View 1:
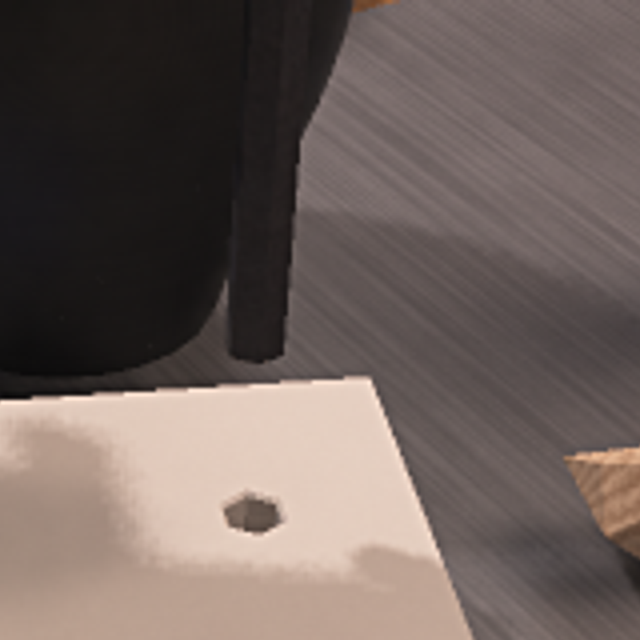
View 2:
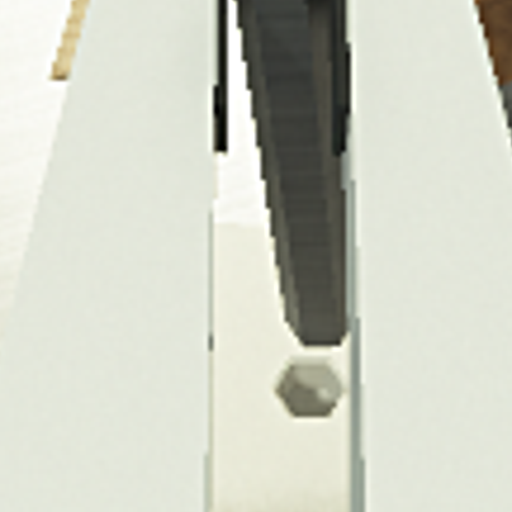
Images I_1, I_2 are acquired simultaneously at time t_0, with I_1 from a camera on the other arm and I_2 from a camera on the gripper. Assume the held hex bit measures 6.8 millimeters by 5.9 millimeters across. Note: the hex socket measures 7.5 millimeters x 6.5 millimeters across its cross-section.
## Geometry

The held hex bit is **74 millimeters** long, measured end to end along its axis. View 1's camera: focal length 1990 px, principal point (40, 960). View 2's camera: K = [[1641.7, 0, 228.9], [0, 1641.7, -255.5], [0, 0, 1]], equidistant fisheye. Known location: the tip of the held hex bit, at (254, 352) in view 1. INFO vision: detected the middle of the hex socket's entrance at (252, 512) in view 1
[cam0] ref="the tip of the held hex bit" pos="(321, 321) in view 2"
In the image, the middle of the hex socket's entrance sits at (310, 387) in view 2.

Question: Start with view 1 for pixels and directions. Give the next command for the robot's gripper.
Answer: Swing the held hex bit's tail end 5.2 degrees to the near side, pivoting on its lower end. Shift the held hex bit 2 mm right. Then guide it straight in.
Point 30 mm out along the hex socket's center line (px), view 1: (276, 279)
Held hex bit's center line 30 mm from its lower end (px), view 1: (273, 69)
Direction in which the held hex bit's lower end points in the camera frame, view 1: [0.01, 0.72, 0.70]
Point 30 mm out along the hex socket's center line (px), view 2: (324, 264)
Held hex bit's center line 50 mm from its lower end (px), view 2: (286, 24)
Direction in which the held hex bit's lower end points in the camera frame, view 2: [0.09, 0.69, 0.71]
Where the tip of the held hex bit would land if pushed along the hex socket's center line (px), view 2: (311, 402)
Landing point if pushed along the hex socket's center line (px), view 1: (238, 513)
